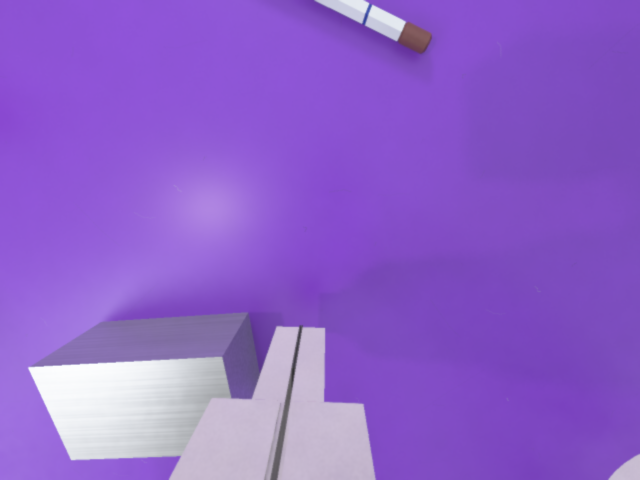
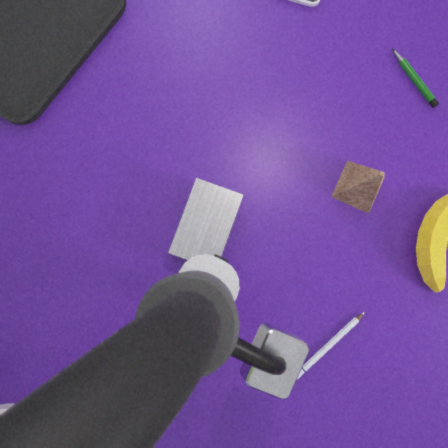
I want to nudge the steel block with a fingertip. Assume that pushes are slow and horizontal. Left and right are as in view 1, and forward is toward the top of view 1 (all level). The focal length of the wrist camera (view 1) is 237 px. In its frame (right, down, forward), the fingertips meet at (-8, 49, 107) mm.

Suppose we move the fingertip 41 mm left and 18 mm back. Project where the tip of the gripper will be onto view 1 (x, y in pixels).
(215, 377)

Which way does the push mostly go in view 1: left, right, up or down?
left

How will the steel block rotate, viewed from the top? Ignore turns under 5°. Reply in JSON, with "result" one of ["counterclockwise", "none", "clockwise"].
{"result": "none"}

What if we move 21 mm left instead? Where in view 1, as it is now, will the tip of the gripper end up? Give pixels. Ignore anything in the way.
(256, 346)

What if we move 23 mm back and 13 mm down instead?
(304, 368)
